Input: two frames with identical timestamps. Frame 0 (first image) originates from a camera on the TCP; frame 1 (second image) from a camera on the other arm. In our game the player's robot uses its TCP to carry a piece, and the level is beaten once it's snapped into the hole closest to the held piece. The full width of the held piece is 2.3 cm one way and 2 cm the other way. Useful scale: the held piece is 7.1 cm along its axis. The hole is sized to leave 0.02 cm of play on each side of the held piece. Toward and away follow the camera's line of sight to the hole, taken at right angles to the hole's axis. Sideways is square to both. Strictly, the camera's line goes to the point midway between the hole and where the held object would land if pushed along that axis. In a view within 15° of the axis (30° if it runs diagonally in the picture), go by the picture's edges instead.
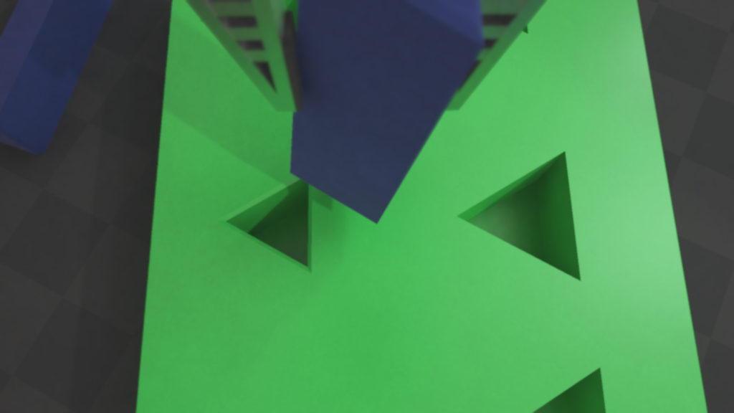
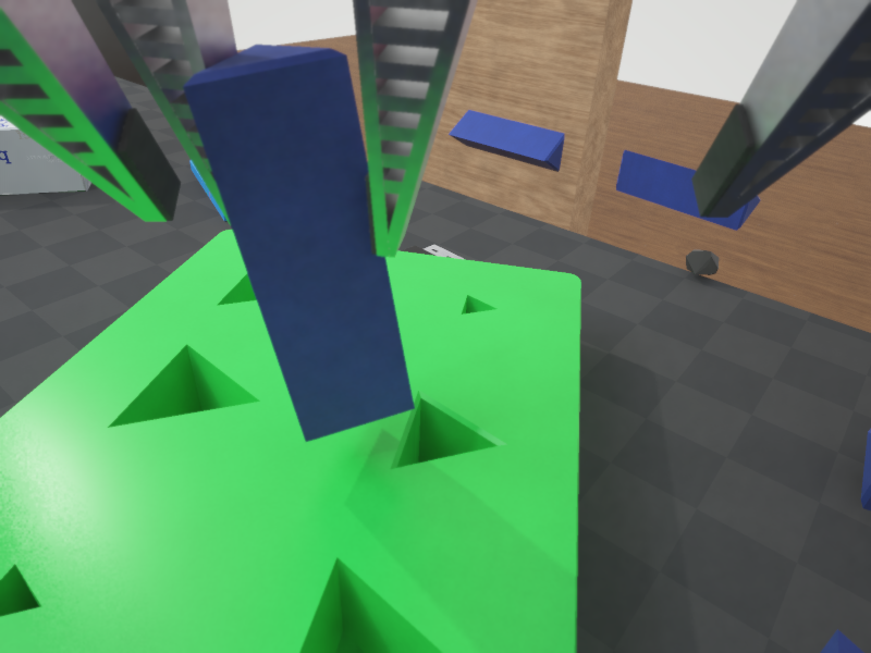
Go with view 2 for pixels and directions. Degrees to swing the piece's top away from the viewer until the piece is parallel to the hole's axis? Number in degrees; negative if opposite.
+0.6

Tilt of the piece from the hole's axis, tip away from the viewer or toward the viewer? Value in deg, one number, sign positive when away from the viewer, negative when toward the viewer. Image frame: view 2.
+0.6

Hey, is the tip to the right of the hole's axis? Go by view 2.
No

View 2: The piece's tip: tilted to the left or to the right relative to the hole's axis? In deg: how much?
9.4° right

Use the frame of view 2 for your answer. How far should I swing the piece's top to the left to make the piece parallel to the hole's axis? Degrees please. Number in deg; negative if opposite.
-9.4

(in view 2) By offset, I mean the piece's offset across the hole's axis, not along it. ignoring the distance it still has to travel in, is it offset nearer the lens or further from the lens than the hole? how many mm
nearer the lens, 3.0 mm
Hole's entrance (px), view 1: [280, 219]
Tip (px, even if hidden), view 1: [347, 177]
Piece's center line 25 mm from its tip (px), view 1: [362, 129]
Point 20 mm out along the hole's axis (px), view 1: [265, 196]
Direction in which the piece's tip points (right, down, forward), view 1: [-0.15, 0.31, 0.94]
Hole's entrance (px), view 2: [438, 432]
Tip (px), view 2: [355, 408]
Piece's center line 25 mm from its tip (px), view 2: [329, 312]
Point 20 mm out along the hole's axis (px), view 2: [442, 362]
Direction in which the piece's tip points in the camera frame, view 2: [0.12, 0.81, 0.57]
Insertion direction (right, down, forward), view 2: [-0.04, 0.83, 0.56]
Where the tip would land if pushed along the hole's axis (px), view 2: [357, 441]
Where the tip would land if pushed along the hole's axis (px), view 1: [348, 189]
